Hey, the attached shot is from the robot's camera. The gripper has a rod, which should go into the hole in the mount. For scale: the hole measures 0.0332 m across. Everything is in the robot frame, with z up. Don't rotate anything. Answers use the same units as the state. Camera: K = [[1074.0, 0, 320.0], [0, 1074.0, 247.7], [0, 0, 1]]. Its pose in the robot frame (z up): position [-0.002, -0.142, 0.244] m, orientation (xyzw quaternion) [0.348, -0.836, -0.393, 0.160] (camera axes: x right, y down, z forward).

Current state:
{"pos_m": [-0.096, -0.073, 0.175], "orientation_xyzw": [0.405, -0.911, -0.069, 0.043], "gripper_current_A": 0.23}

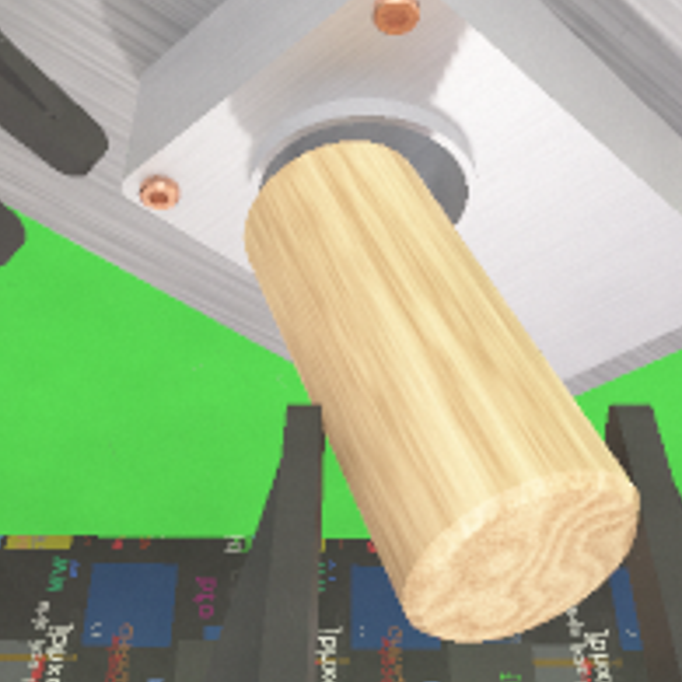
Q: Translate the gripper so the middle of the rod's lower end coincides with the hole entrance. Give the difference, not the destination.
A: [-0.008, 0.000, -0.009]

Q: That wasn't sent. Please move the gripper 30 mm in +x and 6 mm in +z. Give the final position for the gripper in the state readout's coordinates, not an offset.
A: [-0.066, -0.073, 0.181]
